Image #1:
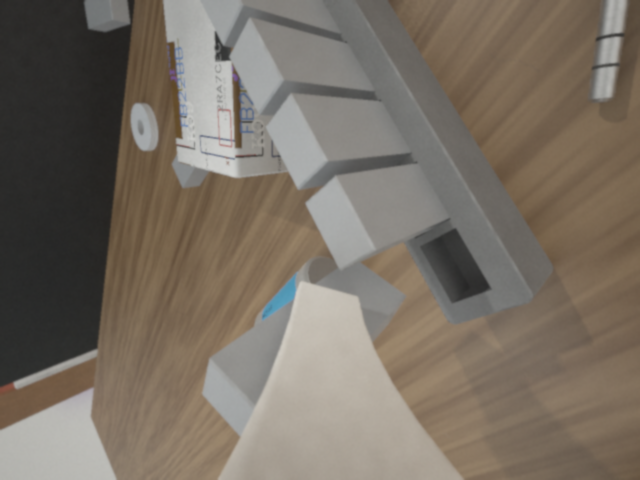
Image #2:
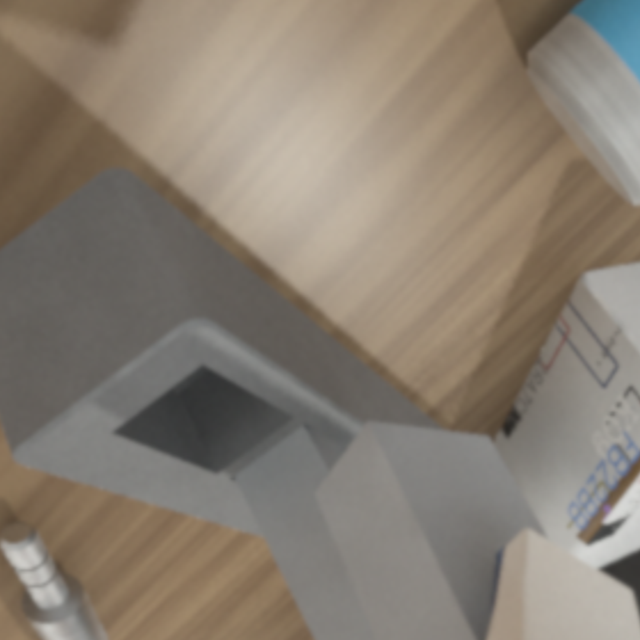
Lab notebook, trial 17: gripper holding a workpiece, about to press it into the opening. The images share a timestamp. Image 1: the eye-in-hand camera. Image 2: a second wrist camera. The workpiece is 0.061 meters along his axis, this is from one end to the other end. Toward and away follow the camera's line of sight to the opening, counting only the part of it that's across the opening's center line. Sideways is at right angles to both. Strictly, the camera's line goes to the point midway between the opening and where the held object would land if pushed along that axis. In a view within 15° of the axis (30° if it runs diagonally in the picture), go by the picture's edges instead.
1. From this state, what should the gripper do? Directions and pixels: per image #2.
Tilt the workpiece's back end 4° right and 7° away from the camera, pivoting on its tip. Turn it 27° clockwise, as seen from its back end. Shift the workpiece 21.1 mm left and 0.7 mm away from the camera. Then slide it straight in.
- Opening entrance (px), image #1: x=453, y=266
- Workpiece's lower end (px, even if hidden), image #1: x=371, y=289
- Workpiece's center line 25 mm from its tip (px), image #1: x=330, y=326
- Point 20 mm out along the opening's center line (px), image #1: x=427, y=285
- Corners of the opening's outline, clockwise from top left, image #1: x=419, y=246, x=455, y=227, x=492, y=289, x=451, y=303
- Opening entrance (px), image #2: x=210, y=424
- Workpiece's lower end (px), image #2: x=403, y=460
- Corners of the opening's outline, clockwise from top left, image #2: x=110, y=432, x=202, y=364, x=294, y=417, x=217, y=474
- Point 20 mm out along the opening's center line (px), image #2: x=266, y=535
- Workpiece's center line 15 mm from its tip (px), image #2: x=447, y=545
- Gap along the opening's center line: 20.3 mm
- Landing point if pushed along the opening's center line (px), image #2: x=341, y=357
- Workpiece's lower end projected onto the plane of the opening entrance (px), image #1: x=401, y=272
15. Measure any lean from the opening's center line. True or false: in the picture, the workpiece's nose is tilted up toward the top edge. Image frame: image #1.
True
